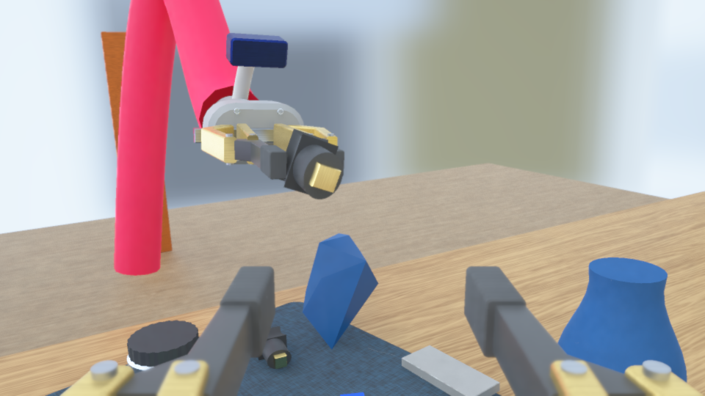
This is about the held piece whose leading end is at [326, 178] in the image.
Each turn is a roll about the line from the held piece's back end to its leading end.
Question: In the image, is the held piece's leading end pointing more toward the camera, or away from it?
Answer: toward

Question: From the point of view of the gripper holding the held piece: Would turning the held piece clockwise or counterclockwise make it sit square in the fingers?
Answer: clockwise

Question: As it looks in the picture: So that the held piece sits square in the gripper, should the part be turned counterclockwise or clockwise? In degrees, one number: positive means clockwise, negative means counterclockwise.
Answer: -18
